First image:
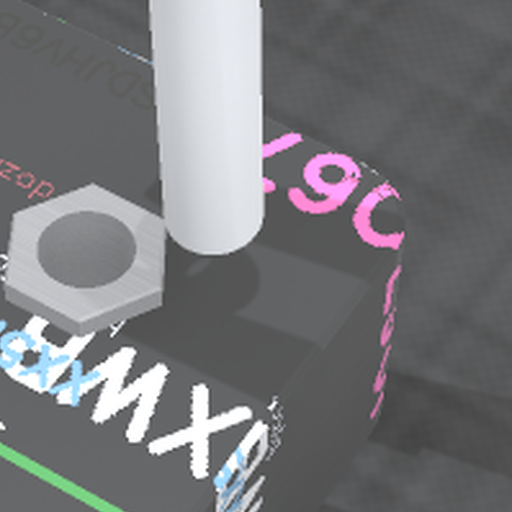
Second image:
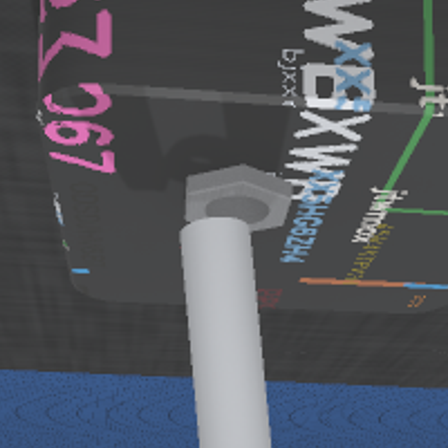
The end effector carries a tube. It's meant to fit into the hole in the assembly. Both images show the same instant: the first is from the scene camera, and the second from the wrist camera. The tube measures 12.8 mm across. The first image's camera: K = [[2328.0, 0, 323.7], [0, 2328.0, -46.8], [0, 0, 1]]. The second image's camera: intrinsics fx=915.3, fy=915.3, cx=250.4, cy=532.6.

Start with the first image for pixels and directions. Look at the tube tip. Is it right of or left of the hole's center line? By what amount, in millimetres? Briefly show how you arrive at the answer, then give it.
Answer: Tip at (213, 213), hole at (86, 249)
Gap along the axis ≈ 11.9 mm
Pushed straight in, it lands at (211, 272)
Its miss has a component of 124.8 px right
Scale that way ≈ 7.58 px/mm
Offset = 124.8 / 7.58 = 16.5 mm
Answer: 16.5 mm right
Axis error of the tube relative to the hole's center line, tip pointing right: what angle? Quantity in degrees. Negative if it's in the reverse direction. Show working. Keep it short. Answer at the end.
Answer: Tip at (213, 213)
30 mm back along its center line: (207, 65)
If it were straight, that would be at (221, 50)
The difference has a component of 13.8 px left
At about 8.39 px/mm, that's 13.8 / 8.39 = 1.6 mm
Its rear end leans asin(1.6 / 30) = 3° that way, so its tip points right
Answer: 3
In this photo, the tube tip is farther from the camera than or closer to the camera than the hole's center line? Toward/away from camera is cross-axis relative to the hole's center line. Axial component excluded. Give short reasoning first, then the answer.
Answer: The first image: tip at (213, 213), hole at (86, 249)
The second image: tip at (214, 232), hole at (237, 211)
Let g be the gap along the axis, d the offset away from the first image's camera, and s the offset to the right in the first image
s ≈ 16.5 mm
In the first image it looks 4.1 mm out along the axis: 0.64 g + 0.77 d - 0.03 s = 4.1
In the second image it looks 3.7 mm out along the axis: 0.9 g + 0.19 d - 0.38 s = 3.7
Solving: g = 11.9 mm, d = -3.9 mm
Answer: Closer
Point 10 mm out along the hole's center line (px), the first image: (86, 199)
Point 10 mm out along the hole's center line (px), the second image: (237, 258)
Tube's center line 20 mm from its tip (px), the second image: (225, 338)
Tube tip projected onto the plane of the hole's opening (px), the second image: (215, 170)
